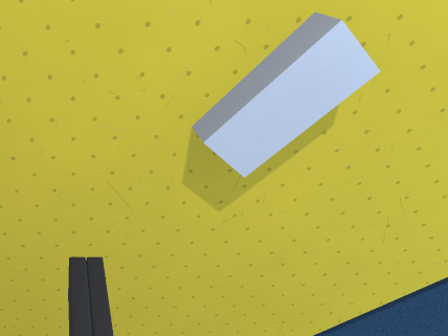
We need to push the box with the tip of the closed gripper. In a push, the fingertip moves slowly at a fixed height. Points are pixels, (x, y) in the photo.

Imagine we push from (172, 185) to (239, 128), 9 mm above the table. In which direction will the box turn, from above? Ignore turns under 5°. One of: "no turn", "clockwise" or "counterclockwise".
no turn
